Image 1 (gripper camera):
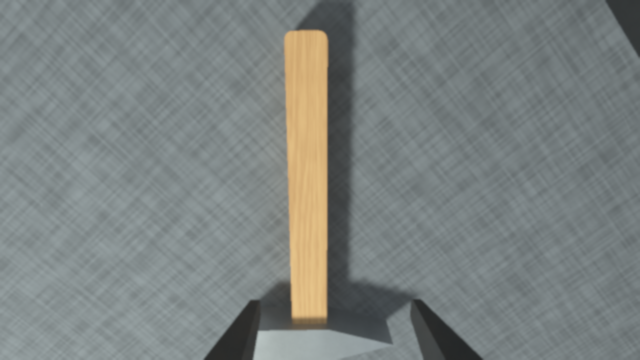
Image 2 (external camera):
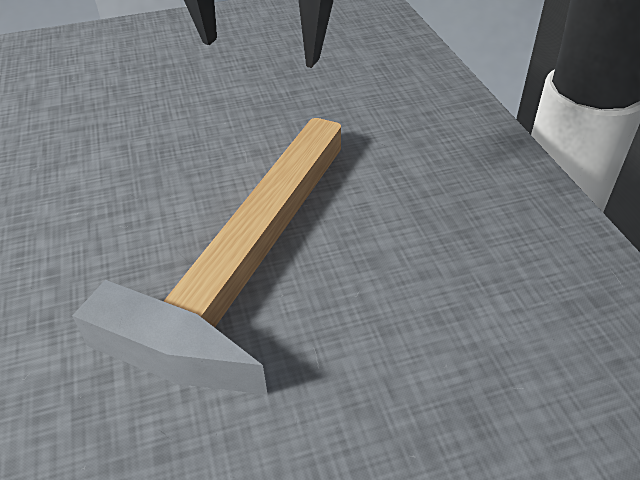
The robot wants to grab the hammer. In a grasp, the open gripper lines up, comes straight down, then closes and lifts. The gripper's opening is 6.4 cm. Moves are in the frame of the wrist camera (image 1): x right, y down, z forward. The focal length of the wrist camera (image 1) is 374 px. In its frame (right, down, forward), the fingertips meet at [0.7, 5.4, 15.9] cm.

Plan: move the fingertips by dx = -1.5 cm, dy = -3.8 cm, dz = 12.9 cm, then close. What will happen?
It swings in the fingers, since they grip too far from its center of mass.

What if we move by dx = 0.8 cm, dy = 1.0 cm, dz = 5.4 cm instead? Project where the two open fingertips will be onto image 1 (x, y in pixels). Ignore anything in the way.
[290, 293] and [402, 293]
